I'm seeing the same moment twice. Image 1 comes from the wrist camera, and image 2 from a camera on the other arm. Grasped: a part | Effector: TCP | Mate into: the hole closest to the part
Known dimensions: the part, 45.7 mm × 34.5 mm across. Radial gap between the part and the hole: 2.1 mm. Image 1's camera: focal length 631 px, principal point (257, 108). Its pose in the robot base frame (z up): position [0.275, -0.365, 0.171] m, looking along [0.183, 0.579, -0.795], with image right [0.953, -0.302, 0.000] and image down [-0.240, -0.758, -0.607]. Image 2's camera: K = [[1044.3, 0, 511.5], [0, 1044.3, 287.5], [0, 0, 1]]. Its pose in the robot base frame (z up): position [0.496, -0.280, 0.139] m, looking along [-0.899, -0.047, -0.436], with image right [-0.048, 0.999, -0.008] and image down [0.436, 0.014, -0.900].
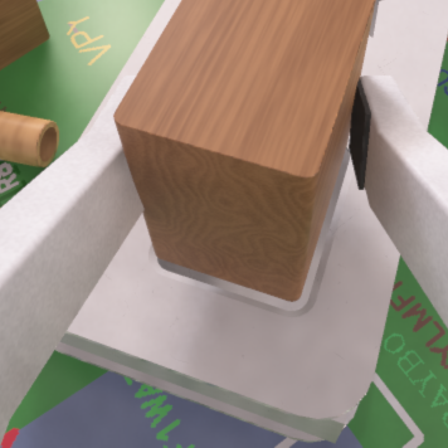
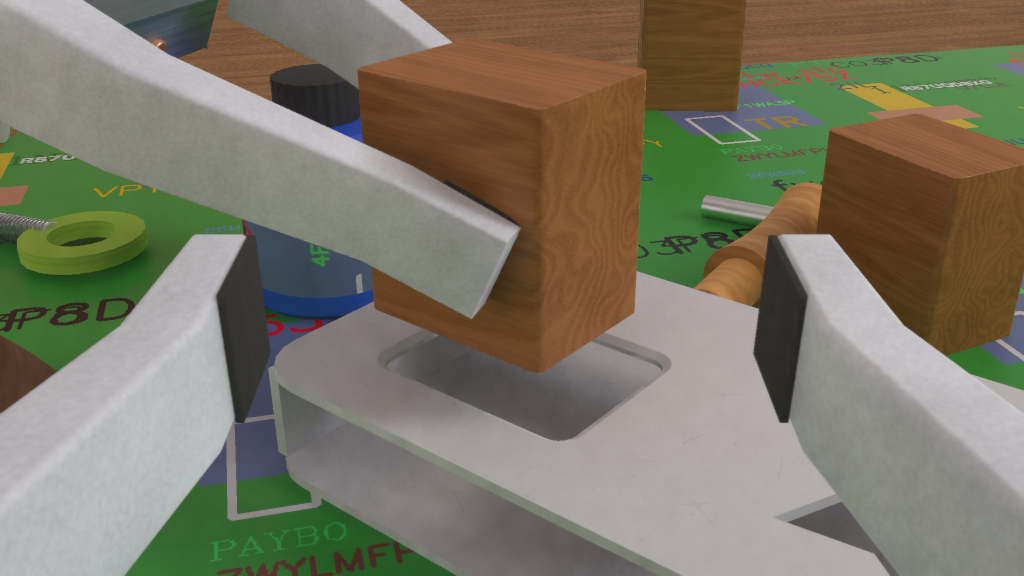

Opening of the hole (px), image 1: (258, 199)
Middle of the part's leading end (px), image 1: (256, 193)
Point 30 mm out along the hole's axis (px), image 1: (259, 133)
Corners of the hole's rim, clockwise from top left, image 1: (222, 108), (354, 144), (303, 314), (150, 263)
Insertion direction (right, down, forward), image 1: [0.00, 0.61, 0.79]
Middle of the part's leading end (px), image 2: (503, 309)
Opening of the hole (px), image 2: (523, 360)
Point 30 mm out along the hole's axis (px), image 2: (523, 231)
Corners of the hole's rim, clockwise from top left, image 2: (377, 359), (492, 297), (670, 360), (563, 440)
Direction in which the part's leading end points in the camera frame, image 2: [0.01, 0.90, 0.44]
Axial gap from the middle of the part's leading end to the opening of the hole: 11.3 mm
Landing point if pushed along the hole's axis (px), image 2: (504, 355)
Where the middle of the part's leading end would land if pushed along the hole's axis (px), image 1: (256, 216)

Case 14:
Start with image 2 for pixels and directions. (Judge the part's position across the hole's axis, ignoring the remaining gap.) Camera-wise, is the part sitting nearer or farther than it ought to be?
farther

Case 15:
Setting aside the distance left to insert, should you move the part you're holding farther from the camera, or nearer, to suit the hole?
Nearer

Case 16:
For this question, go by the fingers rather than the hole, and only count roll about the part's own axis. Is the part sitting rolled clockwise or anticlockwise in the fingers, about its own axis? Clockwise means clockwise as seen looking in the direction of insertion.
Clockwise

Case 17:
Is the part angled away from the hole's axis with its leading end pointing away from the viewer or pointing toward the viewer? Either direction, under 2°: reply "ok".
ok

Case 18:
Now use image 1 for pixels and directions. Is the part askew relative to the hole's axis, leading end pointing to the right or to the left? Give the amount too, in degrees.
0°
